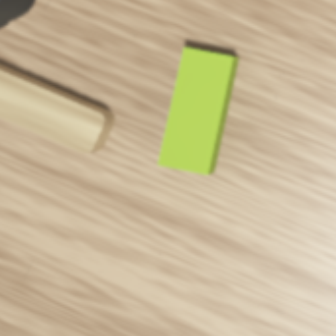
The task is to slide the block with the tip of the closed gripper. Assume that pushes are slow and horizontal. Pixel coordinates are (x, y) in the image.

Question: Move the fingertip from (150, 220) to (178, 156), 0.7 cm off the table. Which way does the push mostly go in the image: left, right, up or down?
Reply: up

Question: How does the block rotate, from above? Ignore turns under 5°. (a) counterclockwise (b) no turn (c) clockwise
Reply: b
